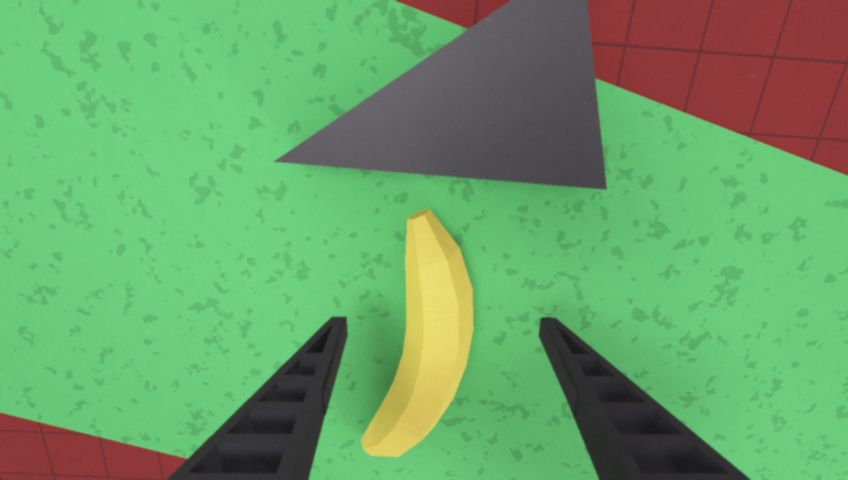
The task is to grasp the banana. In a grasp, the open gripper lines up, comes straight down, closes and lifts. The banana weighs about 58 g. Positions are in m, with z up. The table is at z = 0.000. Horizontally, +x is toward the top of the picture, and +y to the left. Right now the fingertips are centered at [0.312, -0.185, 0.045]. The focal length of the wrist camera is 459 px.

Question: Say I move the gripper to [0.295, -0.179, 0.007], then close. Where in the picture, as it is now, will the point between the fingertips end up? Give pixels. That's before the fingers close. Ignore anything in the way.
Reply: [427, 313]

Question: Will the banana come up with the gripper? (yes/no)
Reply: yes

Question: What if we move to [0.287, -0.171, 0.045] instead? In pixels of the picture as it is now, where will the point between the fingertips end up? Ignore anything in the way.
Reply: [405, 381]
